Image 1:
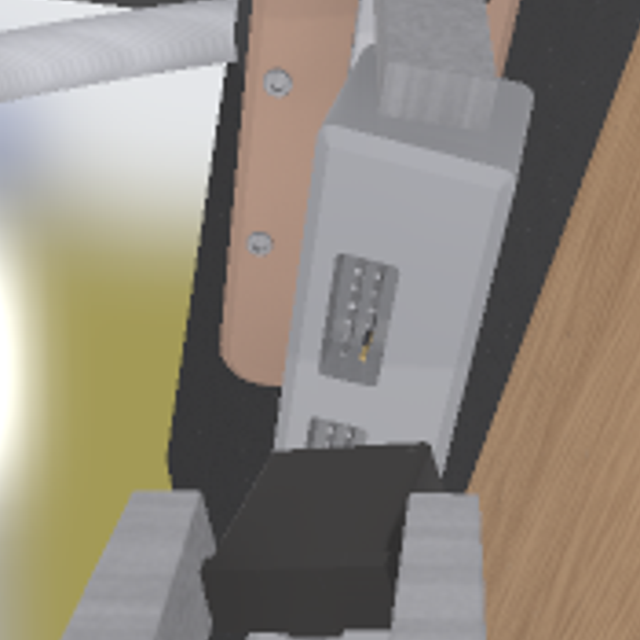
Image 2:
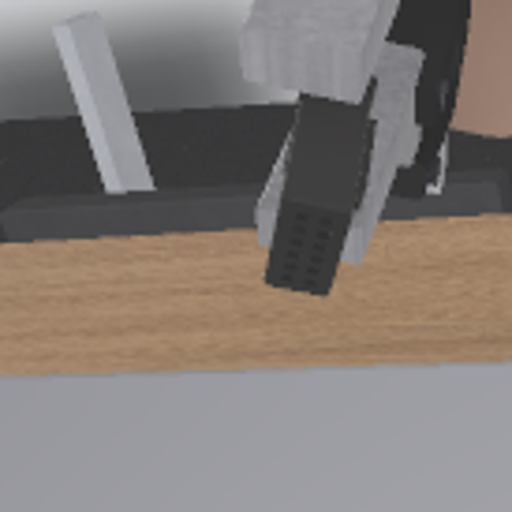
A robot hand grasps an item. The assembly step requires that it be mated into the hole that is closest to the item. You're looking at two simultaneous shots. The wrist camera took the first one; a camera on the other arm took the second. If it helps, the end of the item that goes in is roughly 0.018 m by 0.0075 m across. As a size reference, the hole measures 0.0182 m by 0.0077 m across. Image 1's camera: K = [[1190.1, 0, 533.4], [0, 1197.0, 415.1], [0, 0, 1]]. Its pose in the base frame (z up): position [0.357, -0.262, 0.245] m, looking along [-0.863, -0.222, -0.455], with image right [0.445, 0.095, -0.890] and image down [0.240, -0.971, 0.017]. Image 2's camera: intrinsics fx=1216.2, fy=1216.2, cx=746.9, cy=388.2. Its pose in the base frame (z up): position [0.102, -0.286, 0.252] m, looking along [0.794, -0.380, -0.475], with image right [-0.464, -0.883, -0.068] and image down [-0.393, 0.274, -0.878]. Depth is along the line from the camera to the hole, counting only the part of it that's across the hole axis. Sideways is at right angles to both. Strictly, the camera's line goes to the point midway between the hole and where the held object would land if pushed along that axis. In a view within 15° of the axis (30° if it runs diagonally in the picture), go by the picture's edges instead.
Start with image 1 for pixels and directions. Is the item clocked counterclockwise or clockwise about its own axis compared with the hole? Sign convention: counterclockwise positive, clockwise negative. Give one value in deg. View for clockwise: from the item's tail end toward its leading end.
-65

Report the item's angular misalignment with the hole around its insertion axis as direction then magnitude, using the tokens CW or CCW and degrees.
CW 65

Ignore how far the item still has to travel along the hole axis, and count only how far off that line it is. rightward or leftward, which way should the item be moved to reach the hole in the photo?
leftward

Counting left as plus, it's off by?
-6 mm

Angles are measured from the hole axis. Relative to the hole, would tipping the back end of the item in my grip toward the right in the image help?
Yes

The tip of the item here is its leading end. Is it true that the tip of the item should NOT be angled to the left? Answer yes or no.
no

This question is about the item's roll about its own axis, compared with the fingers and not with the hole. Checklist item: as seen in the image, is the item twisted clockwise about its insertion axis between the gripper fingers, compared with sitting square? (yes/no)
No

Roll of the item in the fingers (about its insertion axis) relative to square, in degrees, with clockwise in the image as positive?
-11°
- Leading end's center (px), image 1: x=359, y=473
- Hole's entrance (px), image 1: x=357, y=322
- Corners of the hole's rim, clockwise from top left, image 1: x=336, y=251, x=400, y=267, x=376, y=388, x=317, y=374
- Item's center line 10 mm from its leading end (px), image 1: x=329, y=534
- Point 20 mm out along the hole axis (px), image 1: x=321, y=421
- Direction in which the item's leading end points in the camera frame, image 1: [0.17, -0.57, 0.80]
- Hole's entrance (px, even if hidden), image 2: x=232, y=409
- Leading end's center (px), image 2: x=306, y=251
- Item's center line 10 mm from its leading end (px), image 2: x=318, y=182
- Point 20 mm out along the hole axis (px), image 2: x=271, y=255
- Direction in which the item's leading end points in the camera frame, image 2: [0.04, 0.87, -0.50]
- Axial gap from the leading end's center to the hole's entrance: 25 mm
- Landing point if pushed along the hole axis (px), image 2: x=262, y=439
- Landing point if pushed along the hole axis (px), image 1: x=399, y=340

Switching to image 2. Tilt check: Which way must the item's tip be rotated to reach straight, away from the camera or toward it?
The tip must be rotated 5° toward the camera.
